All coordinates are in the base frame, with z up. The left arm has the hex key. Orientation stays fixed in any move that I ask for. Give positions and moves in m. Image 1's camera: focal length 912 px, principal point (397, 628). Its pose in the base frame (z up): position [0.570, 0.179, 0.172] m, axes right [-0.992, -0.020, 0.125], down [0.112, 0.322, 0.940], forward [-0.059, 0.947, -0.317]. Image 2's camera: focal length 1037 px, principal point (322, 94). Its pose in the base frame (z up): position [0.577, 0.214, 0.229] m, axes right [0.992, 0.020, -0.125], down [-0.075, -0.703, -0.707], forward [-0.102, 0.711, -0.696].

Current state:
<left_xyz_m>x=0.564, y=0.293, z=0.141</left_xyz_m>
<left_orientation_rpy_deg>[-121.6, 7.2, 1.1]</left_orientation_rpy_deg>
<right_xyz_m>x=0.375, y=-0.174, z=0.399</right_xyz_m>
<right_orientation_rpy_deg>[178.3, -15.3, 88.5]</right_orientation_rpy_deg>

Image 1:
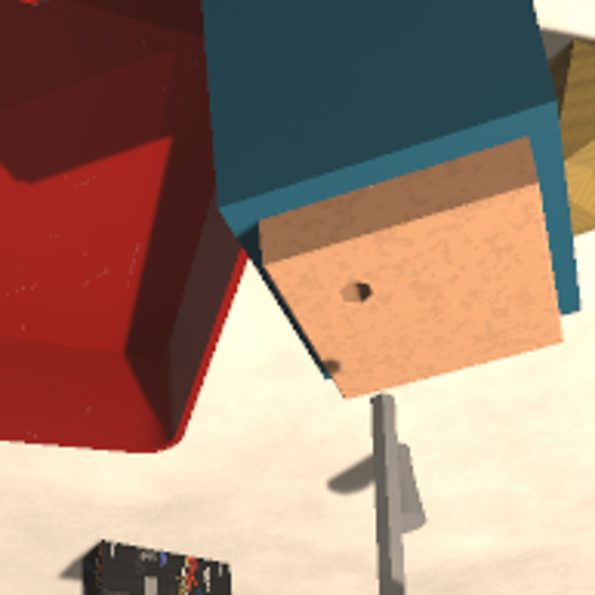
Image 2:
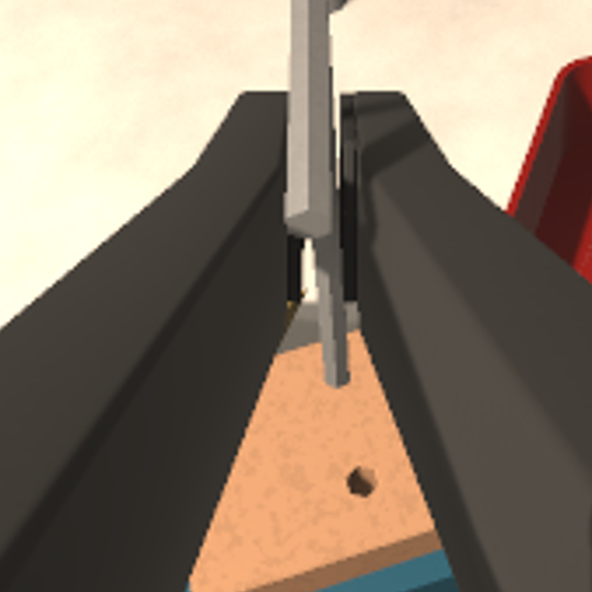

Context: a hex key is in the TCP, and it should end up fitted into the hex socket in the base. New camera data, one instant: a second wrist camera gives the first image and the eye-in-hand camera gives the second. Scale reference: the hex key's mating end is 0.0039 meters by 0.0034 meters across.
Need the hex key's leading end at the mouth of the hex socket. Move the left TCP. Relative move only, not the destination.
x=0.002, y=-0.010, z=-0.010
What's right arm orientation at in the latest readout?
[178.3, -15.3, 88.5]
